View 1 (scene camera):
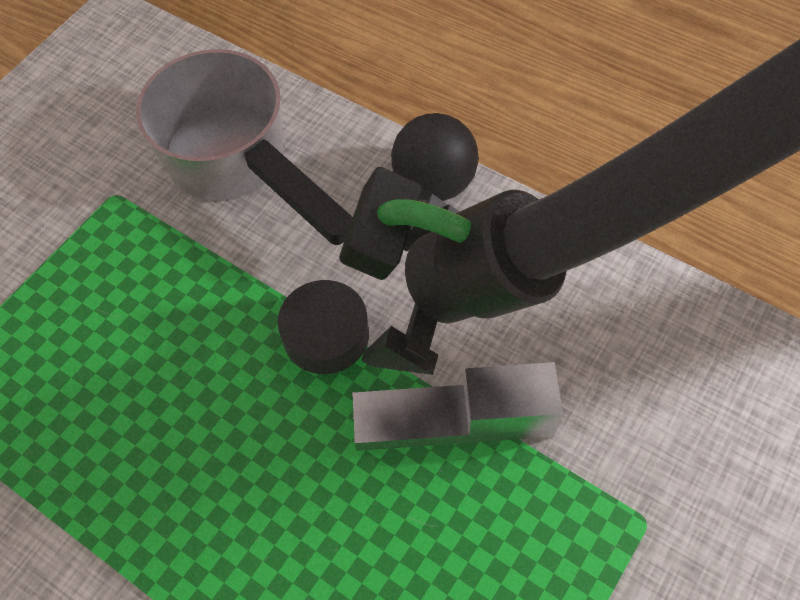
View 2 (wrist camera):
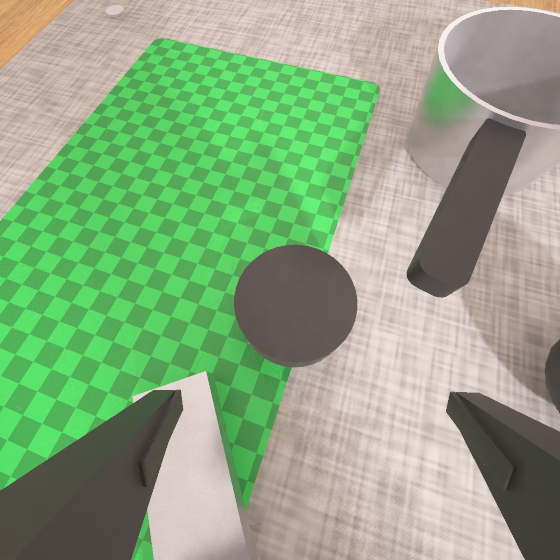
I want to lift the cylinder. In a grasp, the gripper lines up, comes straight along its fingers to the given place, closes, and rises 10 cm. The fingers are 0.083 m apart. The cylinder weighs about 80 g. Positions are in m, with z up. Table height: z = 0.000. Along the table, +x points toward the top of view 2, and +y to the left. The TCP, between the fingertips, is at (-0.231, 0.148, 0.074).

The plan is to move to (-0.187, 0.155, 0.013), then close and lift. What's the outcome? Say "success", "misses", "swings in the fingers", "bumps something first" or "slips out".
success
